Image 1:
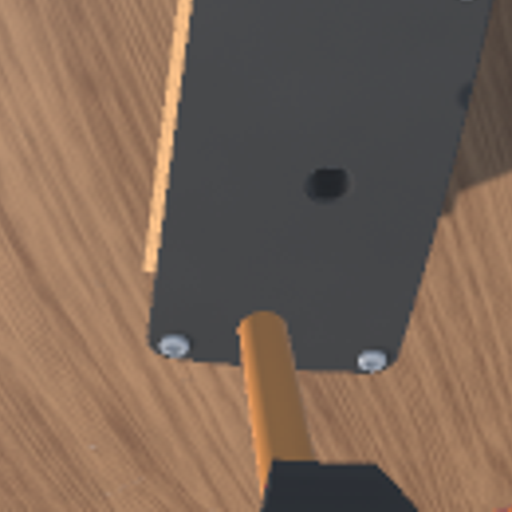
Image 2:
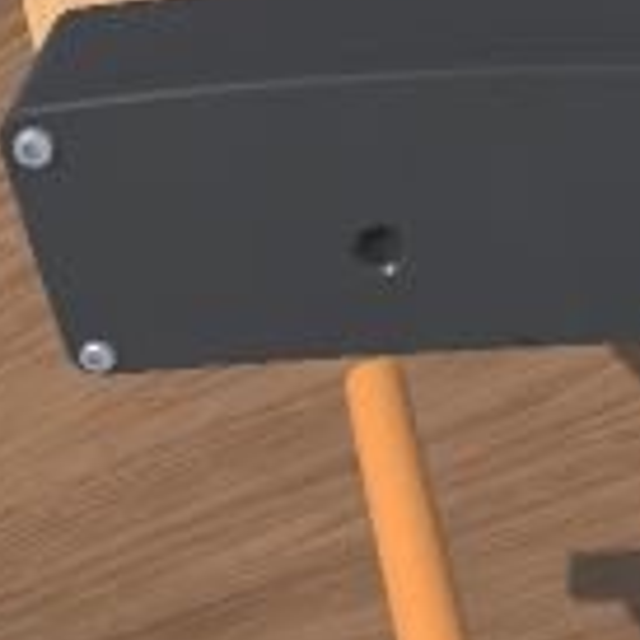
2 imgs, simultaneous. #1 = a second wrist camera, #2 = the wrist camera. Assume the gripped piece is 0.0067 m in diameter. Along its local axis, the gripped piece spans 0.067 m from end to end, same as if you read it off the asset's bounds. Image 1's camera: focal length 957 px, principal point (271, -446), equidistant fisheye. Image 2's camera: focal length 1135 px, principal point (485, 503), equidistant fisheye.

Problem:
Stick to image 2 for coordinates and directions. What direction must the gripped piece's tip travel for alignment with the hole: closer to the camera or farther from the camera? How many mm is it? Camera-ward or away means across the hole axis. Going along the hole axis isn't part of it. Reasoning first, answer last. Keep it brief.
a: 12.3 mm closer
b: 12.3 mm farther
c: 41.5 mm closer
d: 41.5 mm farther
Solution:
Image 2: tip at (374, 378), hole at (380, 249)
Image 1: tip at (262, 327), hole at (330, 185)
Let g be the gap along the axis, d the offset away from image 2's camera, and s the offset to the right in image 2
s ≈ -0.8 mm
In image 2 it looks 14.2 mm out along the axis: 0.61 g + 0.8 d = 14.2
In image 1 it looks -11.9 mm across the axis (right is positive): 0.95 d + 0.32 s = -11.9
Solving: g = 39.4 mm, d = -12.3 mm
So: b
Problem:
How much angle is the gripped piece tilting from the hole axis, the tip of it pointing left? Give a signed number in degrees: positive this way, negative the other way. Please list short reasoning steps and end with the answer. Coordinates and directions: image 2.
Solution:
Tip at (374, 378)
30 mm back along its center line: (426, 608)
If it were straight, that would be at (377, 603)
The difference has a component of 49.5 px right
At about 10.69 px/mm, that's 49.5 / 10.69 = 4.6 mm
Its back end leans asin(4.6 / 30) = 9° that way, so its tip points left
So: 9
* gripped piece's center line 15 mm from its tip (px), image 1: (273, 388)
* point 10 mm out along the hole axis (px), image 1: (334, 217)
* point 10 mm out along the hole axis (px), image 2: (380, 293)
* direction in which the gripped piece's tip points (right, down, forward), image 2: [-0.22, -0.79, 0.58]
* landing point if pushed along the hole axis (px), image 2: (374, 177)
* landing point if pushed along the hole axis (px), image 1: (260, 179)
